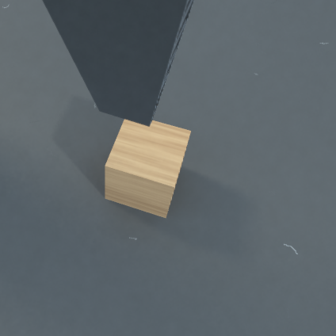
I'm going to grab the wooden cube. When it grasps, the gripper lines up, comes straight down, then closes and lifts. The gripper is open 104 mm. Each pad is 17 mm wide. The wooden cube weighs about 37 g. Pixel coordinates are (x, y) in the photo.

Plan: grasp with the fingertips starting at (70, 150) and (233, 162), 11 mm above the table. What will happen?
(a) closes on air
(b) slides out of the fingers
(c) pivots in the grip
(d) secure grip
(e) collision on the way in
d
